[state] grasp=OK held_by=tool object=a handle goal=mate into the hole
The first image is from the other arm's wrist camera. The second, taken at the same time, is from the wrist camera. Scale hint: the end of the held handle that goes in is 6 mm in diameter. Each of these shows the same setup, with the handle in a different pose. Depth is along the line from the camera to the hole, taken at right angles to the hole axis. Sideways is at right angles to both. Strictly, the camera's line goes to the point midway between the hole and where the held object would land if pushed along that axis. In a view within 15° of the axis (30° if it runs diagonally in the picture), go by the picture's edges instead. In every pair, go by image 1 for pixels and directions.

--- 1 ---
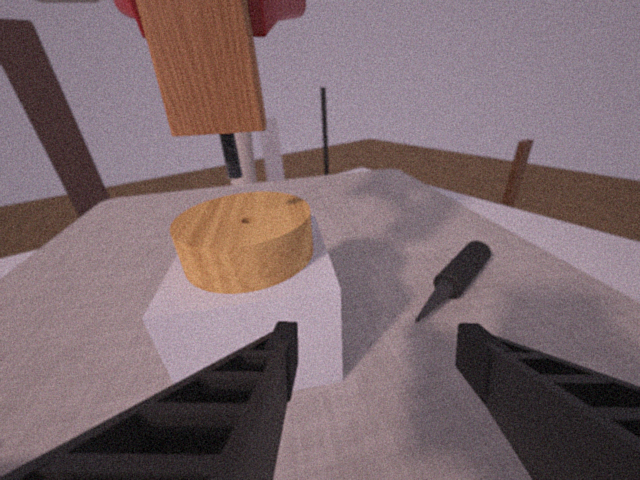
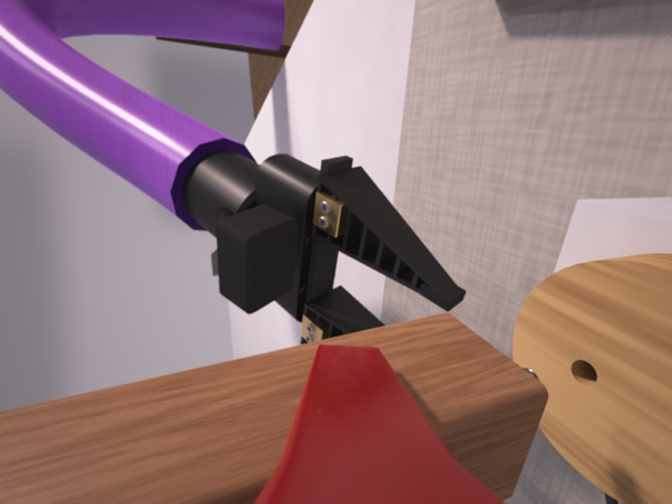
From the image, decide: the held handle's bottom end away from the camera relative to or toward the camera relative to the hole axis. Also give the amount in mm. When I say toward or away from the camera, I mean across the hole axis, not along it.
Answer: 1.3 mm toward
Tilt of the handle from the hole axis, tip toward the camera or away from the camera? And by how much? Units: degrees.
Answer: 0.0°
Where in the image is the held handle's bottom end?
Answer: [235, 177]
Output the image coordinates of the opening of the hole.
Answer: [248, 220]
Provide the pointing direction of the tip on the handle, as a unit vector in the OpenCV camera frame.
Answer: [0.04, 0.87, 0.49]
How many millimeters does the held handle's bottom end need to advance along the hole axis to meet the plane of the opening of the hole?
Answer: 19.2 mm

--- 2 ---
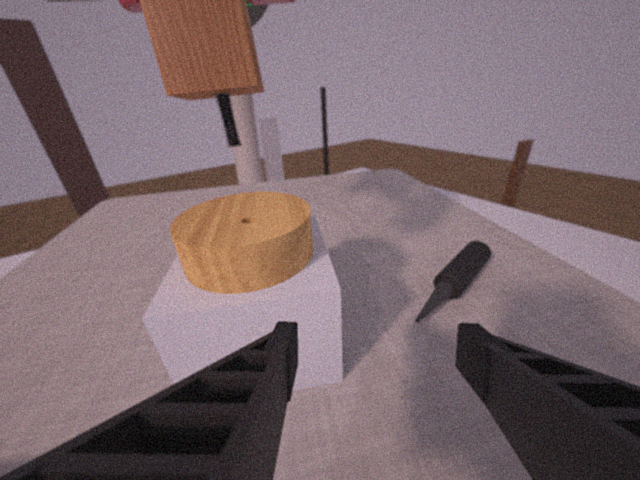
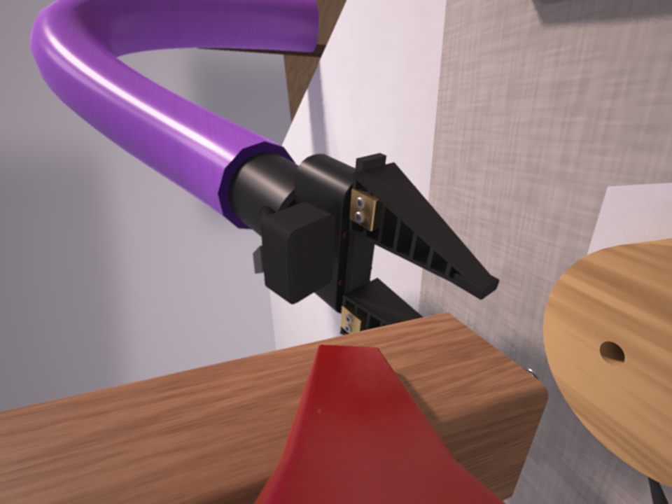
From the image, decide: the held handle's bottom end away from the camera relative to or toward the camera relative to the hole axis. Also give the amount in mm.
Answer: 1.5 mm away
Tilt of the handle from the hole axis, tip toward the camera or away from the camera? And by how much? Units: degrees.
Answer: 5.5° toward
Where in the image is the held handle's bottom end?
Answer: [234, 146]
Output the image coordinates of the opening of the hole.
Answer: [248, 220]
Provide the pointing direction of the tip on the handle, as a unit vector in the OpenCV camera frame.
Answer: [0.11, 0.90, 0.41]
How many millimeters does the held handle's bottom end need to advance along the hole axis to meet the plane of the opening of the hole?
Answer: 30.1 mm

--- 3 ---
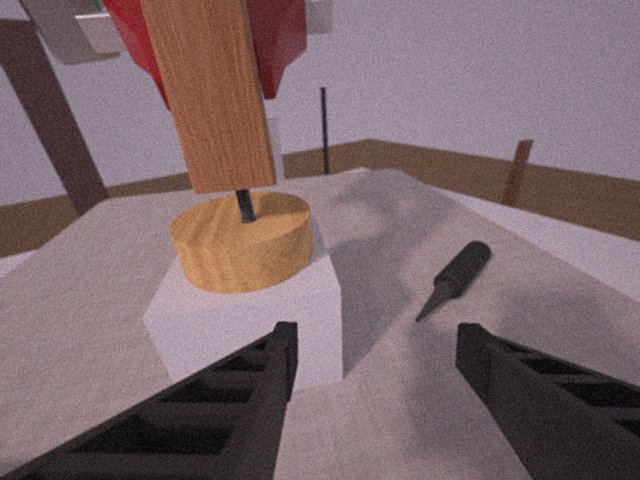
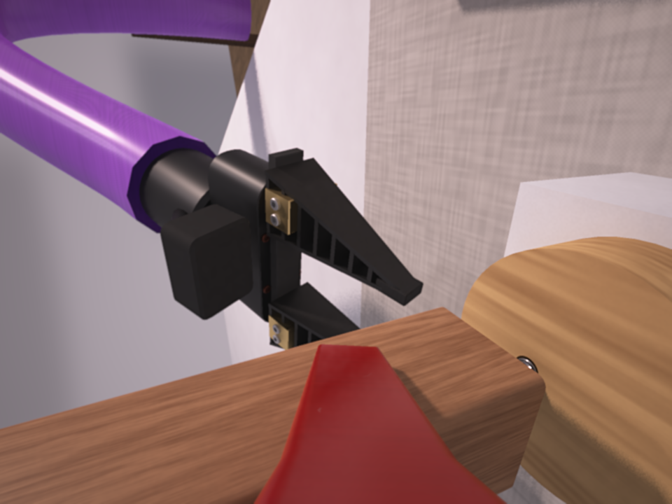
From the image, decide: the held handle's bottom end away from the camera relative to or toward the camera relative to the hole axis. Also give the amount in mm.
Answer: 0.3 mm away
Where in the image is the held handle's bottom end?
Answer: [248, 219]
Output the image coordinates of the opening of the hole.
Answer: [248, 220]
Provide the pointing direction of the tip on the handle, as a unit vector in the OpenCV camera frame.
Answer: [0.06, 0.87, 0.49]
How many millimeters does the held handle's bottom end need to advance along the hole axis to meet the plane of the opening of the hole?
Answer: 0.2 mm

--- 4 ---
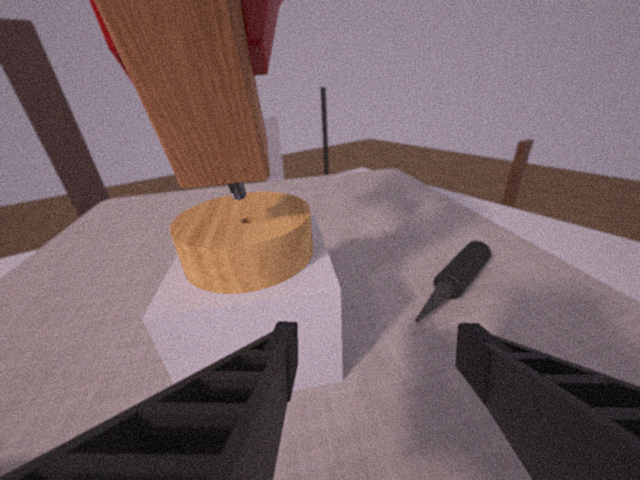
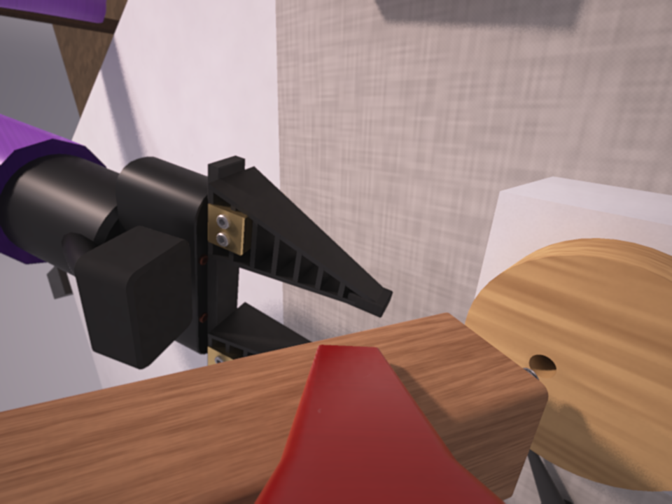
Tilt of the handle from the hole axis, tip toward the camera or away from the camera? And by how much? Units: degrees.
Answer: 21.4° away
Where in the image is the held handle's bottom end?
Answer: [239, 195]
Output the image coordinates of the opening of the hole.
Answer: [248, 220]
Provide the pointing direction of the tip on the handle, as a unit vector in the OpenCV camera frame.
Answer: [-0.01, 0.63, 0.77]
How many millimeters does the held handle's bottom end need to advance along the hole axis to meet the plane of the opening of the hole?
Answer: 11.1 mm

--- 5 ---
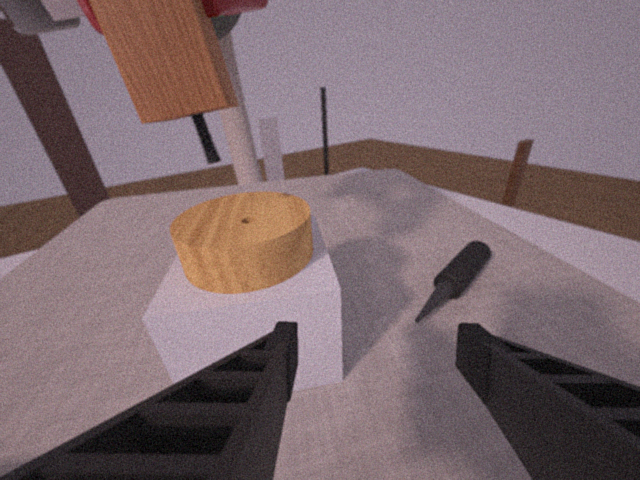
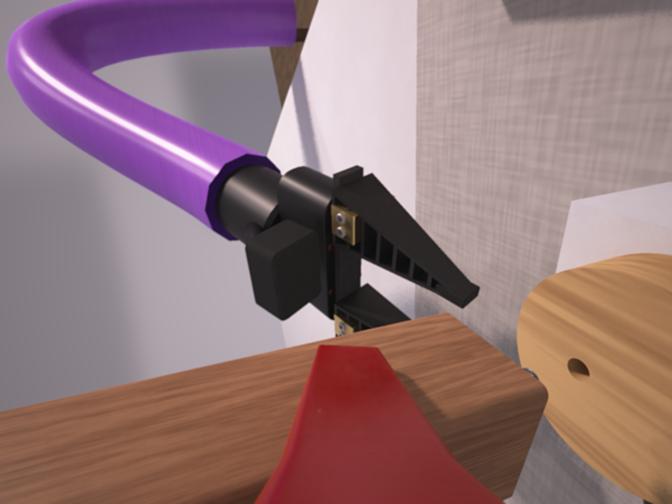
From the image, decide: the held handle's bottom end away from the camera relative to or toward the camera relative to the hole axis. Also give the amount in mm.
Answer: 5.9 mm away
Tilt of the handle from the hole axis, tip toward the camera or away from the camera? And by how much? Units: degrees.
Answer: 5.2° toward
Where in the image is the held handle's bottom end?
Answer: [214, 162]
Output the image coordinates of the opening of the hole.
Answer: [248, 220]
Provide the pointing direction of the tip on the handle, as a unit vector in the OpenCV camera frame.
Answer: [0.19, 0.88, 0.44]
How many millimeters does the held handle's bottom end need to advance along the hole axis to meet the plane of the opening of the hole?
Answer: 24.1 mm
